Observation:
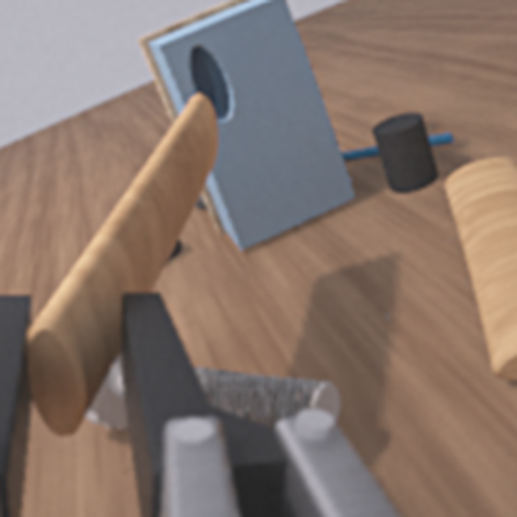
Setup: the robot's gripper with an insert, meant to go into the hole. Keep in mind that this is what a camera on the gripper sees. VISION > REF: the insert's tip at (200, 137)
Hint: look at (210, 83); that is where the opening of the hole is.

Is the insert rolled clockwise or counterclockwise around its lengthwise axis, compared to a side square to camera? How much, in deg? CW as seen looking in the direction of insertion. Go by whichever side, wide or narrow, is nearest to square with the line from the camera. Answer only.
26° counterclockwise
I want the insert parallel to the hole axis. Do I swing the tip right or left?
left
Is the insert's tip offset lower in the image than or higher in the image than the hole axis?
lower
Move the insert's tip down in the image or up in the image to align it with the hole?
up
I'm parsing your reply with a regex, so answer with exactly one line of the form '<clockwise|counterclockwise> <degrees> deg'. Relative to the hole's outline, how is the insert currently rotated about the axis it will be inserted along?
clockwise 23 deg
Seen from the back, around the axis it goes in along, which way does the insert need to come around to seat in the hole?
Counterclockwise
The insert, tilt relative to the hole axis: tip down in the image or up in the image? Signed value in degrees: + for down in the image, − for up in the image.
-14
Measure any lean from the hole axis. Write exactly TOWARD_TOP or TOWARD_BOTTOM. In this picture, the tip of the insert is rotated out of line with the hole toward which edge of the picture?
TOWARD_TOP
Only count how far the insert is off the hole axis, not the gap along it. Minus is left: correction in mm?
11.6 mm
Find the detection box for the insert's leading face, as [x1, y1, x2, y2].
[185, 97, 215, 176]
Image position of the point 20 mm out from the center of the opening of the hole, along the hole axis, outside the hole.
(223, 88)
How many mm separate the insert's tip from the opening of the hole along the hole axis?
Unclear when looking along the axis: probably 37 to 63 mm. A look from the side would help.
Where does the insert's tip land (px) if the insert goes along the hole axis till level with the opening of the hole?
(178, 118)
